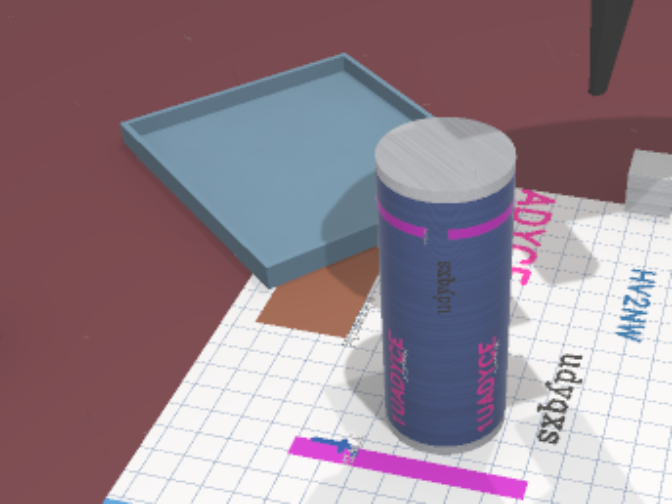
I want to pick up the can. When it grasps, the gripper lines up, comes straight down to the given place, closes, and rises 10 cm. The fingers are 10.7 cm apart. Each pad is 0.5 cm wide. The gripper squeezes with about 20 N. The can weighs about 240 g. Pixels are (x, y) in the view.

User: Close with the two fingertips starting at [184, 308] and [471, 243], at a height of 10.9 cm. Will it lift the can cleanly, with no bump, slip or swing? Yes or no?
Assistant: No
